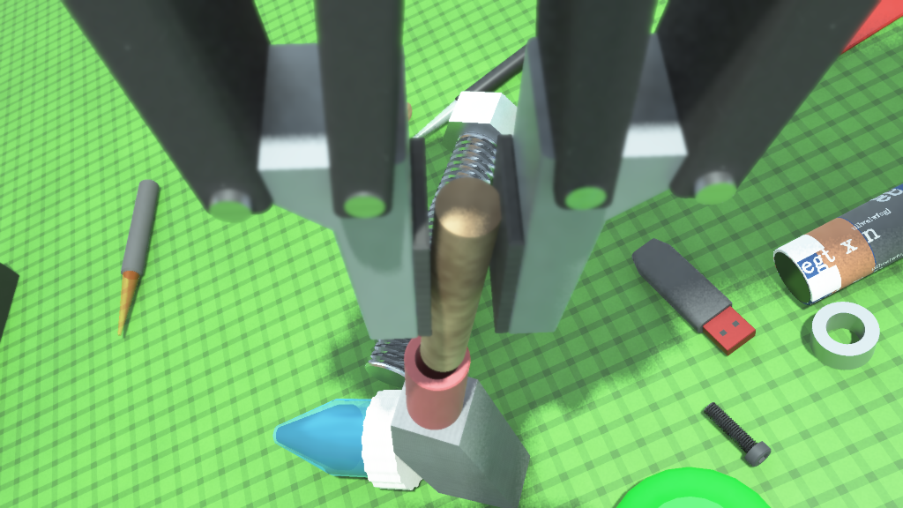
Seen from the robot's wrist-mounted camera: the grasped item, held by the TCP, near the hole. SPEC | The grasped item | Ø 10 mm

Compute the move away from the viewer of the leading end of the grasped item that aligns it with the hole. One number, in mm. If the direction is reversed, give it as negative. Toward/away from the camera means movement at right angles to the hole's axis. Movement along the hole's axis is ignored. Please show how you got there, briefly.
Tip at (442, 349), hole at (437, 357)
Gap along the axis ≈ 5.2 mm
Pushed straight in, it lands at (442, 357)
Its miss has a component of 0.3 px away from the viewer
Scale that way ≈ 4.18 px/mm
Offset = 0.3 / 4.18 = 0.1 mm
Answer: -0.1
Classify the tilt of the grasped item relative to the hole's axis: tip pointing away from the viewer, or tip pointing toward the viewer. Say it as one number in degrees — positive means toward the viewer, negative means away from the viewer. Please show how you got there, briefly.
If it were straight, the grasped item would be seen about 21° from end-on
It's seen about 19° from end-on
Its tail end leans 21 - 19 = 2° toward the viewer, so its tip points away from the viewer
Answer: -2
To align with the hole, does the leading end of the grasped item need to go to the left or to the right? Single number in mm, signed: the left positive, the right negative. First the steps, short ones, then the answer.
Tip at (442, 349), hole at (437, 357)
Gap along the axis ≈ 5.2 mm
Pushed straight in, it lands at (442, 357)
Its miss has a component of 4.9 px to the right
Scale that way ≈ 4.41 px/mm
Offset = 4.9 / 4.41 = 1.1 mm
Answer: +1.1
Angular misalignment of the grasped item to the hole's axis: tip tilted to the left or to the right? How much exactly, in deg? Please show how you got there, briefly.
Tip at (442, 349)
50 mm back along its center line: (461, 250)
If it were straight, that would be at (451, 241)
The difference has a component of 10.7 px to the right
At about 6.15 px/mm, that's 10.7 / 6.15 = 1.7 mm
Its tail end leans asin(1.7 / 50) = 2° that way, so its tip points to the left
Answer: Left, 2 deg
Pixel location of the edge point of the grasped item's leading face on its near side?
(441, 371)
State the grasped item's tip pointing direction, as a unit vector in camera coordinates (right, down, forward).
[-0.07, 0.43, 0.90]
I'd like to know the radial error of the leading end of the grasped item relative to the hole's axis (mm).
1.1 mm
